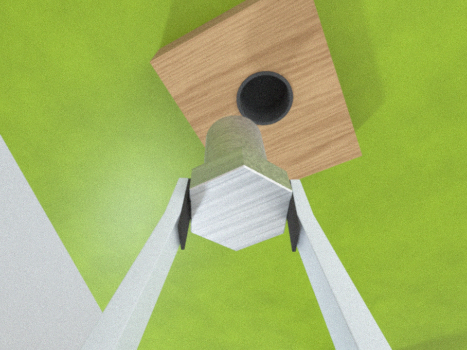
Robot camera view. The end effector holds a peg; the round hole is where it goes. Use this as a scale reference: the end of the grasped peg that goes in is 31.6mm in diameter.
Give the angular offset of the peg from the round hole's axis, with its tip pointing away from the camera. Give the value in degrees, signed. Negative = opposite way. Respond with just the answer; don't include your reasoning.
+1

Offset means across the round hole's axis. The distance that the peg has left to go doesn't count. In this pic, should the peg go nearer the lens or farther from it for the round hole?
Nearer

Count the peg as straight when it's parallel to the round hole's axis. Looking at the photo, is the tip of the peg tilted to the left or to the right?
To the left.

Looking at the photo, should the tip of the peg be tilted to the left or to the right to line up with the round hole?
To the right.
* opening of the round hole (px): [264, 99]
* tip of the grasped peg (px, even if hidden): [233, 139]
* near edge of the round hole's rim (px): [263, 75]
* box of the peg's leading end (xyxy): [209, 117, 257, 159]
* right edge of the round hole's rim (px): [289, 97]
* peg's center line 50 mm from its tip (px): [238, 194]
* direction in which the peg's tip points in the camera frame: [-0.04, -0.57, 0.82]
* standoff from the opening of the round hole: 34 mm
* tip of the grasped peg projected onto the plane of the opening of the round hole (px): [234, 113]
